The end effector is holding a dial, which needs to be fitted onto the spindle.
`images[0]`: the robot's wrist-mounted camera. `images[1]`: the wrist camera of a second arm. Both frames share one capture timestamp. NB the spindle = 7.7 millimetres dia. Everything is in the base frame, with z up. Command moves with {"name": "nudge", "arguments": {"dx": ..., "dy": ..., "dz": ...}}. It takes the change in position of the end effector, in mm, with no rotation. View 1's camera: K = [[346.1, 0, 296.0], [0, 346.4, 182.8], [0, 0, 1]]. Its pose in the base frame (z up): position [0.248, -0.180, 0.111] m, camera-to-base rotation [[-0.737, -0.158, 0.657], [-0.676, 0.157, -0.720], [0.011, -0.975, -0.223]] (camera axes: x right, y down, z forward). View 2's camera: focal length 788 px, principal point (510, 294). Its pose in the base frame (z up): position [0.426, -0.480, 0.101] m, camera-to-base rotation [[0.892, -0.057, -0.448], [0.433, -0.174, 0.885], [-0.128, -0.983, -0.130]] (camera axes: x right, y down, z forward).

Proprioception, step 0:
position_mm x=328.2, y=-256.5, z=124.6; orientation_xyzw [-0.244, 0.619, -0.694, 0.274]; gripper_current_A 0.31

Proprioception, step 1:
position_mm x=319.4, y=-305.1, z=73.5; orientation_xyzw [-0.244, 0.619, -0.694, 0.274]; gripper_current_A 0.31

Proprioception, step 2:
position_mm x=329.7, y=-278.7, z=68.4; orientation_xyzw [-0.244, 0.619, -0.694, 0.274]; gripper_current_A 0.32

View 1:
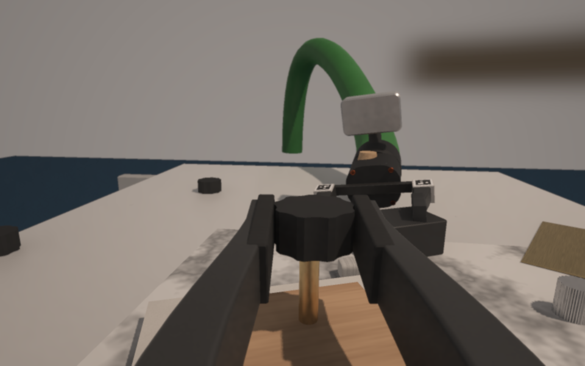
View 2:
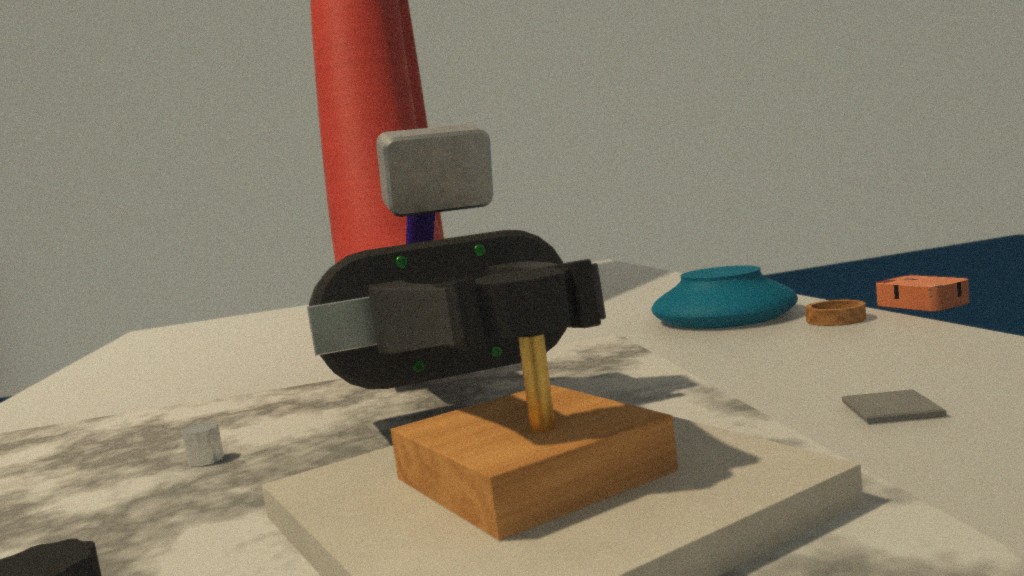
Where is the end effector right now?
x=329.7, y=-278.7, z=68.4
